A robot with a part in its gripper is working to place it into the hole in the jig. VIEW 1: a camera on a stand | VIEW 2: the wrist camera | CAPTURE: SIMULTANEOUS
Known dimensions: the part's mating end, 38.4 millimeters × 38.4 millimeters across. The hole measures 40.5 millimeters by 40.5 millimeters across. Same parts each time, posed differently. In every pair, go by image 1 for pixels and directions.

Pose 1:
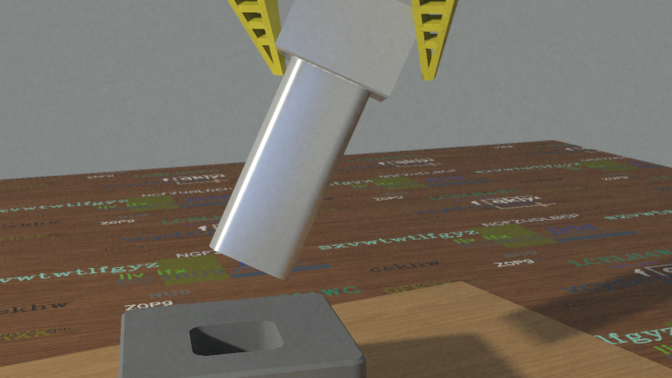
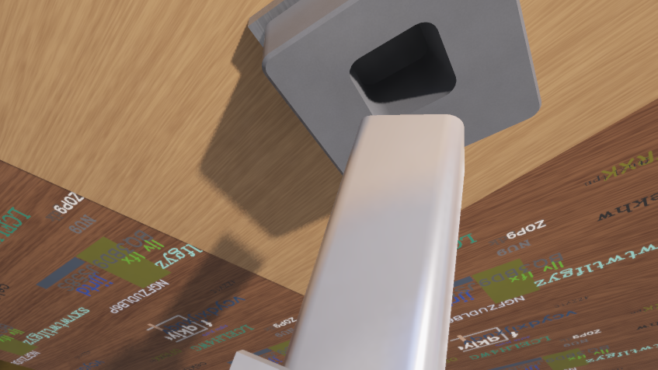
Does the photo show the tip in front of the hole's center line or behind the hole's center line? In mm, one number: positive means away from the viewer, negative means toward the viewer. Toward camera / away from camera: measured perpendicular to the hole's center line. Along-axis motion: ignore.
12

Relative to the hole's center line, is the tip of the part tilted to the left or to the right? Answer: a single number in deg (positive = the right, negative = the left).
-26

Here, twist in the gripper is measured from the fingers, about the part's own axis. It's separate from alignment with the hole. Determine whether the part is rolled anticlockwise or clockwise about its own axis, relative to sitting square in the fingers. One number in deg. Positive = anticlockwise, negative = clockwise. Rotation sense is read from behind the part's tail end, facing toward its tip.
23

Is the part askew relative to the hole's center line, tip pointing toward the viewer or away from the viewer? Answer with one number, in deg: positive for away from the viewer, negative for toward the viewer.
-4

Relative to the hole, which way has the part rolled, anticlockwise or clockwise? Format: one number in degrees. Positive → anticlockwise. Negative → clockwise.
-13

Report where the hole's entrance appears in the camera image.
[235, 337]

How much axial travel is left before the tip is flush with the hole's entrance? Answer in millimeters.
33 mm

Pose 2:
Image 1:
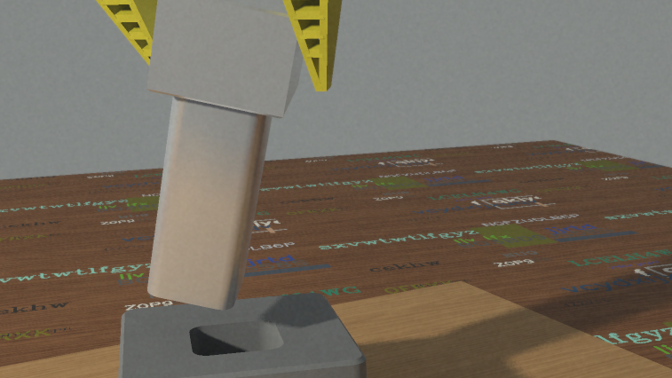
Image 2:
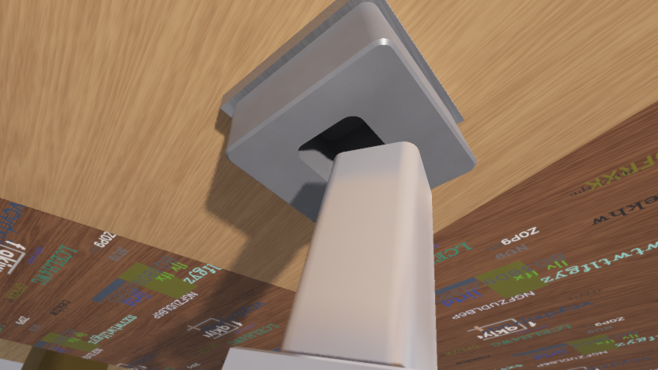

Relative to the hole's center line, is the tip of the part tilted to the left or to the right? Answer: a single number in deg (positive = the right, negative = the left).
-11

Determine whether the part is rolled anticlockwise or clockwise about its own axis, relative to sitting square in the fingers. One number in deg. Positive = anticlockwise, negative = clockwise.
26

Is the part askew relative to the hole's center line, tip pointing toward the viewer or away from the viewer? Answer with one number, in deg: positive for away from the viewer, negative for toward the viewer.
12

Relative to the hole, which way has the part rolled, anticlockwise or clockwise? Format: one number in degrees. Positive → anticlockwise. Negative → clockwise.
-15

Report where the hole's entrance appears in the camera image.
[235, 337]

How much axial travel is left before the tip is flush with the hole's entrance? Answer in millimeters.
26 mm

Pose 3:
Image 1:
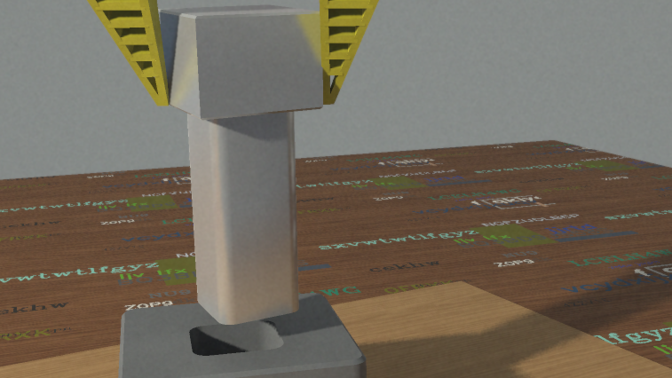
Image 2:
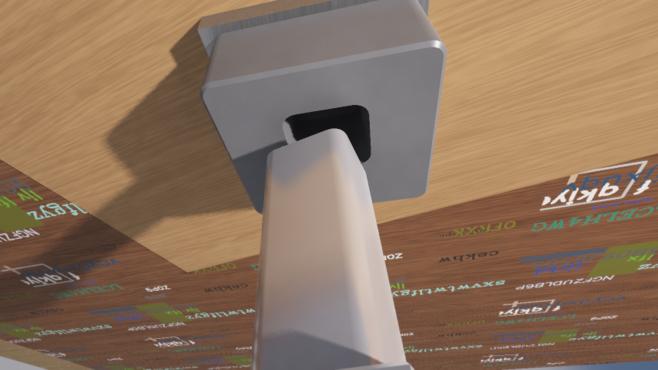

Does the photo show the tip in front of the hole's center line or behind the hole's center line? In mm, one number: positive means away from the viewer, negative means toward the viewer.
3

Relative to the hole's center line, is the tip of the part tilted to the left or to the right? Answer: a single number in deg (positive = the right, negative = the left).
0

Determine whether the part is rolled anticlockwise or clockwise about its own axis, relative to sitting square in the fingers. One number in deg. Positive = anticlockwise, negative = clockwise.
28

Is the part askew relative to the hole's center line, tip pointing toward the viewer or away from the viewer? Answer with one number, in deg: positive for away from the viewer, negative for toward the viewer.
4

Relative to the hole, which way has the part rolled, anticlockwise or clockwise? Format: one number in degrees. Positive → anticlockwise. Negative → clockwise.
15

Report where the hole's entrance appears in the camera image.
[235, 337]

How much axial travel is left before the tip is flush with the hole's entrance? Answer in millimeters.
14 mm

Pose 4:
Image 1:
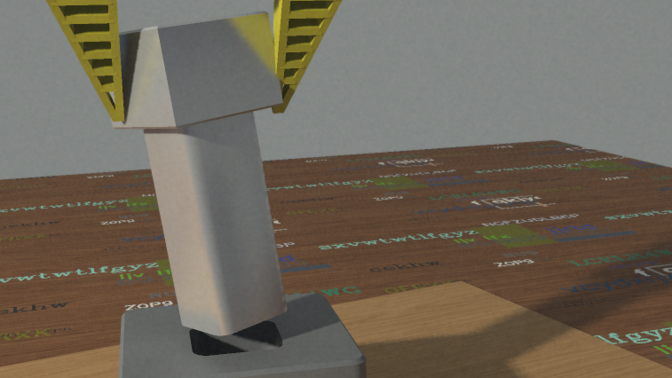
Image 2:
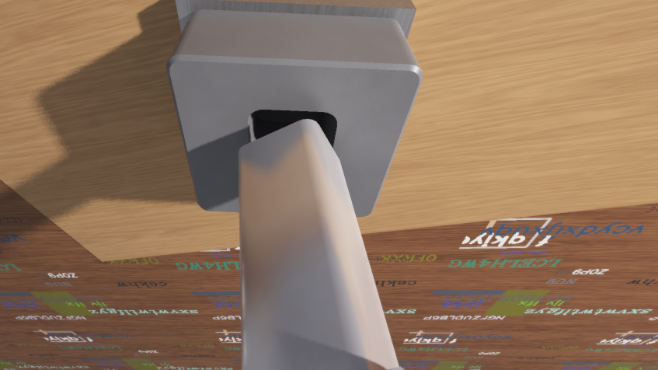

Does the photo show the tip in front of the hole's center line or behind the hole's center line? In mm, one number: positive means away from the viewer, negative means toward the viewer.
0

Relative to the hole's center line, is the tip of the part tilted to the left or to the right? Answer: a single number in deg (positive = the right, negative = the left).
7

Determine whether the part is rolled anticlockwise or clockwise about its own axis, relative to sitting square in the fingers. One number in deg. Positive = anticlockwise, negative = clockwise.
27

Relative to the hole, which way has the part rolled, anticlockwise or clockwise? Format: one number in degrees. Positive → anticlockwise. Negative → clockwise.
29

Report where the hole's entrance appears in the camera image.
[235, 337]

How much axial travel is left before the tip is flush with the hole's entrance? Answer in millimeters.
10 mm
